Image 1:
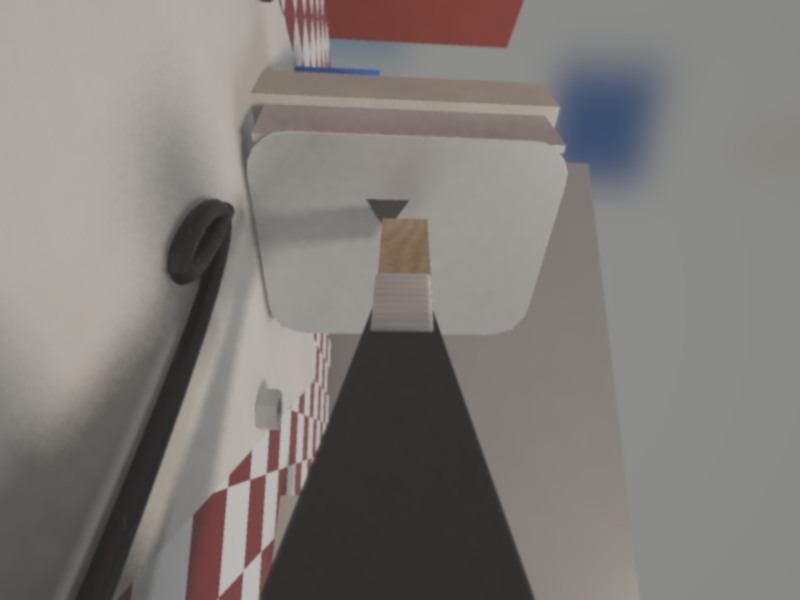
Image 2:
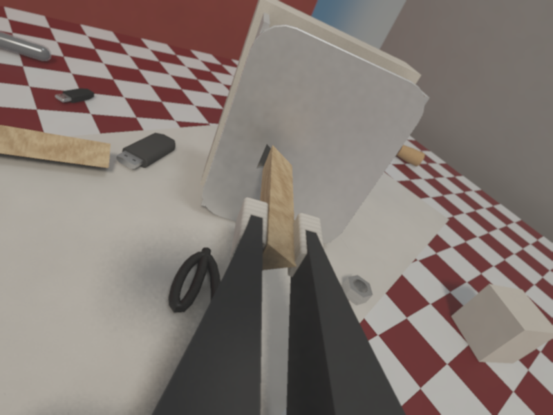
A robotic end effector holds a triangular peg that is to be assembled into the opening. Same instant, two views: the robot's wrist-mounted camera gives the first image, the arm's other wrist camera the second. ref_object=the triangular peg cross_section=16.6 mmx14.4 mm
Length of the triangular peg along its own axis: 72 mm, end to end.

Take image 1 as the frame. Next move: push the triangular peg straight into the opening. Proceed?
No. Swing the triangular peg's rear end 3° right, pivoting on its tip. Turn it 3° clockwise, as seen from its rear end. Shift the triangular peg 6.4 mm left and 1.6 mm closer to the camera. Then guide it straight in.

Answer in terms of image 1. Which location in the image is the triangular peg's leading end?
(404, 229)

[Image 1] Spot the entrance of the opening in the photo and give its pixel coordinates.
(386, 210)

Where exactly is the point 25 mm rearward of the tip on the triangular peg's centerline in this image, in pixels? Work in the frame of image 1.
(404, 269)

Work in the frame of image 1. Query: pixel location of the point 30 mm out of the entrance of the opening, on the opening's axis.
(388, 256)

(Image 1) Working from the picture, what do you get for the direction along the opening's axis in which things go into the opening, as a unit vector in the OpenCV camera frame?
[-0.05, -0.67, 0.74]

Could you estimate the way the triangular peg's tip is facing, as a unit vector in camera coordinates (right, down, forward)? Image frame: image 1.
[0.01, -0.65, 0.76]

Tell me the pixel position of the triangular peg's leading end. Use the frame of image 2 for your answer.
(275, 160)

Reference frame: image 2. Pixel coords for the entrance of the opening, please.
(269, 159)

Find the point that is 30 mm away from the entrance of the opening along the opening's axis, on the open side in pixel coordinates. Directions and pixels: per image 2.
(270, 188)

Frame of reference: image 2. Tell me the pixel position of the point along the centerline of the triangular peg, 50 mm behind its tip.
(273, 221)

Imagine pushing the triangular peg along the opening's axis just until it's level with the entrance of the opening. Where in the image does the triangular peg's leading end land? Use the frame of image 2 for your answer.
(275, 150)

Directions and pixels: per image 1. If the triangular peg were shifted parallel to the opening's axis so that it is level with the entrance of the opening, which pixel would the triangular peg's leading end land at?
(403, 213)

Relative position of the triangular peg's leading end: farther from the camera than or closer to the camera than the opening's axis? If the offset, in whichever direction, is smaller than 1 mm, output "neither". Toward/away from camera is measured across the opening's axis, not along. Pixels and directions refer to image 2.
Closer
